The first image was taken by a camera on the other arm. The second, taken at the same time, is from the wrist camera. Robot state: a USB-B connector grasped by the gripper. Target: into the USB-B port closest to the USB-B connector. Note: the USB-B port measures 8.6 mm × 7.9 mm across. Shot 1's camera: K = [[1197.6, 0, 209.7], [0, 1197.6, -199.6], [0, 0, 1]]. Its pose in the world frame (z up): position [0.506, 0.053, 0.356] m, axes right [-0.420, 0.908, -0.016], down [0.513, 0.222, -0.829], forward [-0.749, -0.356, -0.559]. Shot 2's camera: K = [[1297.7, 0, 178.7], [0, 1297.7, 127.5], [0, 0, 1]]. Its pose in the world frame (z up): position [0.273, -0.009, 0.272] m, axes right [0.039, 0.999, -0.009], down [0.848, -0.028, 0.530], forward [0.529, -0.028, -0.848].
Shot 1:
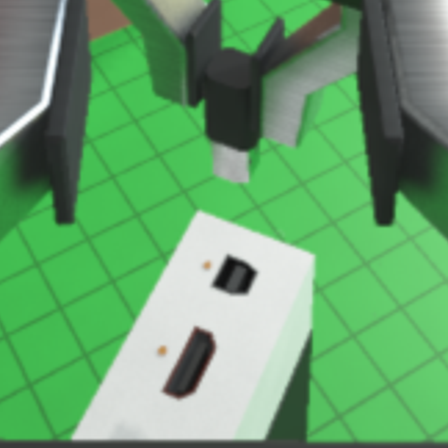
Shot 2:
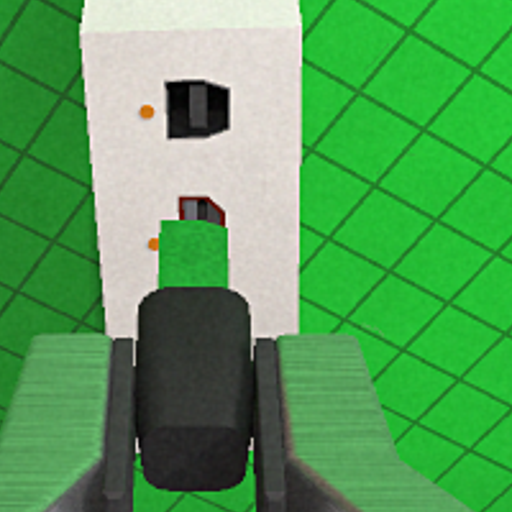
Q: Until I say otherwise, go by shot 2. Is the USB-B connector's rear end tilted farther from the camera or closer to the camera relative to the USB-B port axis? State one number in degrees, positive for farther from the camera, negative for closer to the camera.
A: 3
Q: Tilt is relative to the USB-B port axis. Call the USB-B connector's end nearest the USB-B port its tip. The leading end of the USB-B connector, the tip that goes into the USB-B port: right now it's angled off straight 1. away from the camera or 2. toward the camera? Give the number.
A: 2
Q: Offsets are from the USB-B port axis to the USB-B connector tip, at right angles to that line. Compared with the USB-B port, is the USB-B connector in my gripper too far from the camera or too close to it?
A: It's too close to the camera.
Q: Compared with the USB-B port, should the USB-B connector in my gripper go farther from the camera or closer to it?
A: It should go farther from the camera.
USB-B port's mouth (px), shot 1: (235, 276)
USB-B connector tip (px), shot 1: (238, 166)
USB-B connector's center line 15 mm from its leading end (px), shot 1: (236, 118)
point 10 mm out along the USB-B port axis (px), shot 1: (235, 248)
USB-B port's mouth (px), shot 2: (197, 109)
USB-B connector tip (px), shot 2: (193, 246)
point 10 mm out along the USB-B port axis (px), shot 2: (198, 150)
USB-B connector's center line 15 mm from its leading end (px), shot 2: (193, 343)
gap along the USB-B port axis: 33.3 mm
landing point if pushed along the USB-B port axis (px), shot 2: (193, 92)
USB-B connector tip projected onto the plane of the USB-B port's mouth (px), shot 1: (238, 266)
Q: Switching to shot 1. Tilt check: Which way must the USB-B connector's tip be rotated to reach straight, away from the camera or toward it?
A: The tip must be rotated 2° toward the camera.
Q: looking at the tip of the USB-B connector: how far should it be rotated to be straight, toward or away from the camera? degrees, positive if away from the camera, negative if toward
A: -2°
